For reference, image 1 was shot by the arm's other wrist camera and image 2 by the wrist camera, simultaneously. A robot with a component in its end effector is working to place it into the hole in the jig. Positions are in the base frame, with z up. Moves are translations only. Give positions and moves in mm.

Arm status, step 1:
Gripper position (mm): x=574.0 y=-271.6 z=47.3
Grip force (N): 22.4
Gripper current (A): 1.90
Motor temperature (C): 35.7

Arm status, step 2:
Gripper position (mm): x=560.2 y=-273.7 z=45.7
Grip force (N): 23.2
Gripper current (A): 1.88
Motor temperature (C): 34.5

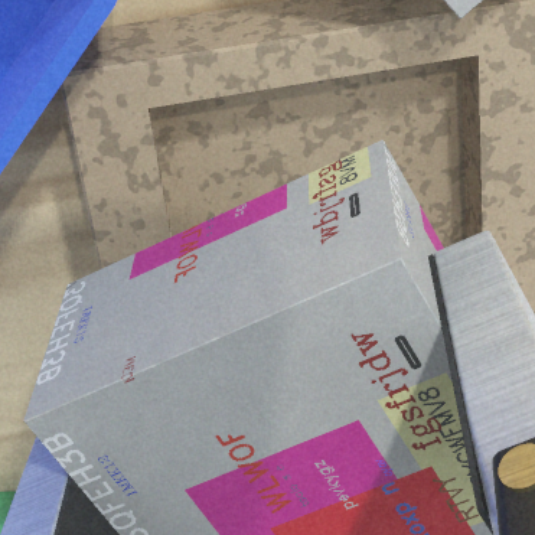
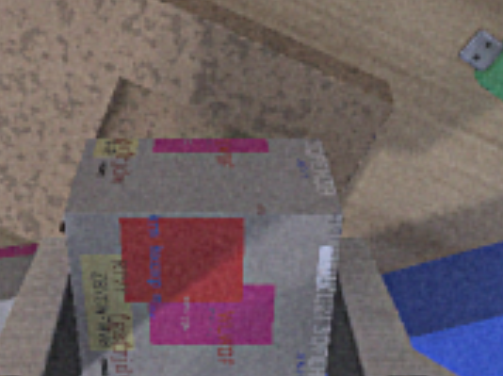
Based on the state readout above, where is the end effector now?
x=560.2 y=-273.7 z=45.7
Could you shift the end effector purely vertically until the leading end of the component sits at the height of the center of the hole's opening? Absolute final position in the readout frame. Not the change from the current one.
x=560.2 y=-273.7 z=27.7
